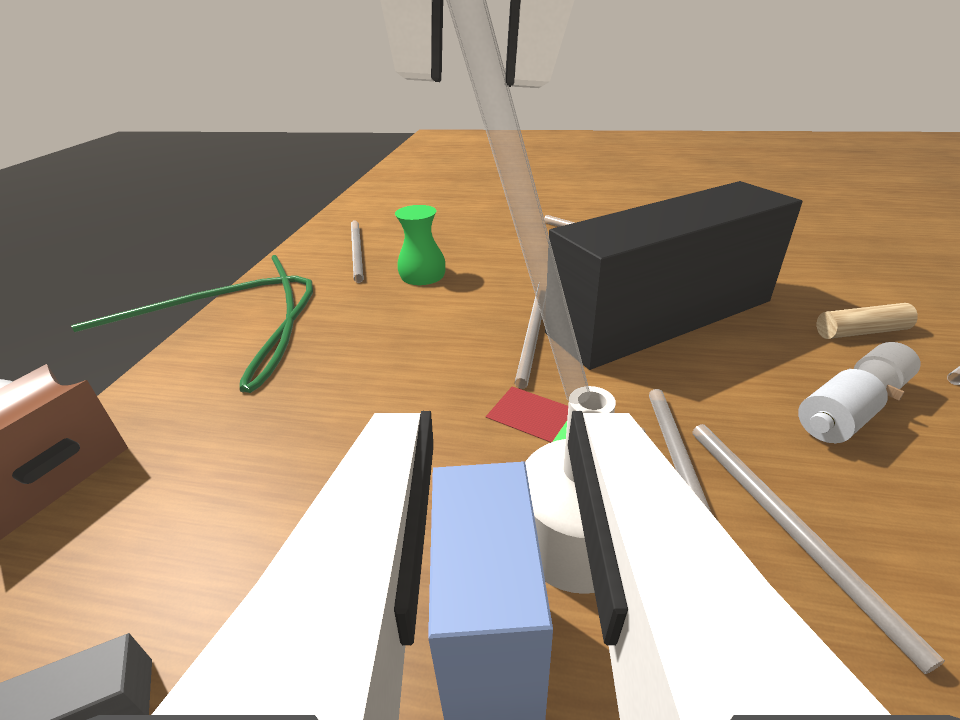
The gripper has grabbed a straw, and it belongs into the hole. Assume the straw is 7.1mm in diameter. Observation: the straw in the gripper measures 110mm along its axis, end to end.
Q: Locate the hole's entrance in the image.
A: (592, 400)

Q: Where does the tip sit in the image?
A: (578, 395)

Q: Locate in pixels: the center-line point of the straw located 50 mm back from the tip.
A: (535, 244)

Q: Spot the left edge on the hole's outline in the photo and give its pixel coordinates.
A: (577, 398)

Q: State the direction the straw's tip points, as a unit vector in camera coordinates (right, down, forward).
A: [0.31, 0.77, 0.56]

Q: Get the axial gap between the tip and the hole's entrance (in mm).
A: 6.2 mm

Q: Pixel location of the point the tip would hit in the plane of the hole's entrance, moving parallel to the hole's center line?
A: (576, 411)

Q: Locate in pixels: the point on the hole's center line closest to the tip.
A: (593, 384)

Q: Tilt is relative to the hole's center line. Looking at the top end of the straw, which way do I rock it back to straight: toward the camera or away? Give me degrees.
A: Away from the camera, 4°

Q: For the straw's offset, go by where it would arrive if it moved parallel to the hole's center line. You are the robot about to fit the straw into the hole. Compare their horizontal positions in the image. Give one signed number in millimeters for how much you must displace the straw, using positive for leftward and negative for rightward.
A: -4.2 mm

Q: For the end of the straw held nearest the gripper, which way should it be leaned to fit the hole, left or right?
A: right

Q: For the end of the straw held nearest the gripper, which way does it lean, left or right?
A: left

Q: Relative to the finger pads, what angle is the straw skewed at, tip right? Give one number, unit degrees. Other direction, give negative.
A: +21

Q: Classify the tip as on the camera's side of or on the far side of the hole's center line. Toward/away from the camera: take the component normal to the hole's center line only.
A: Camera's side

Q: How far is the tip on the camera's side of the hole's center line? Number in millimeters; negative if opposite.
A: +5.8

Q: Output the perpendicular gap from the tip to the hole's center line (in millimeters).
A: 7.2 mm
